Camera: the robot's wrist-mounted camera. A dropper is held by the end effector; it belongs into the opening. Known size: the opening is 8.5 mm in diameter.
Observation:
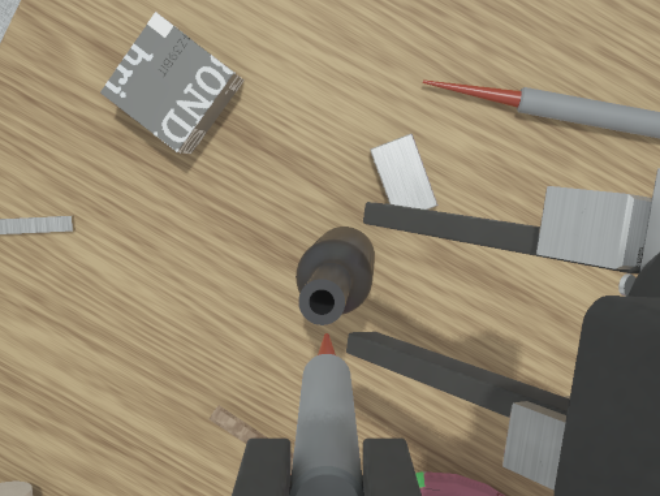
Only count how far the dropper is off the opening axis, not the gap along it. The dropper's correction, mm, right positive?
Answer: -2.6 mm
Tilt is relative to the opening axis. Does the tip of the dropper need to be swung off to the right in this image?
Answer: Yes.
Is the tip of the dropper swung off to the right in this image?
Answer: No.
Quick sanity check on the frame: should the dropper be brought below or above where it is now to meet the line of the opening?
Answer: Above
